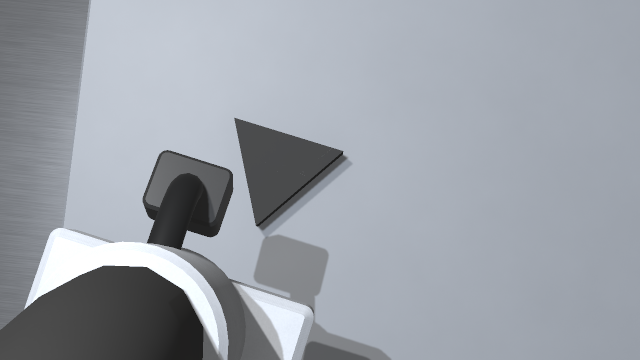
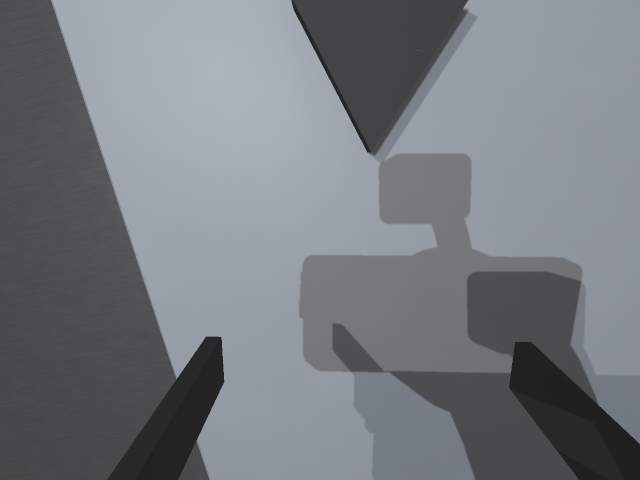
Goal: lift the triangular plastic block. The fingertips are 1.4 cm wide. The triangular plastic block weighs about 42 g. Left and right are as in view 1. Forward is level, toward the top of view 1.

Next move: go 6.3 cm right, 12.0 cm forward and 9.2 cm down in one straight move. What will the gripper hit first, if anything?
The triangular plastic block
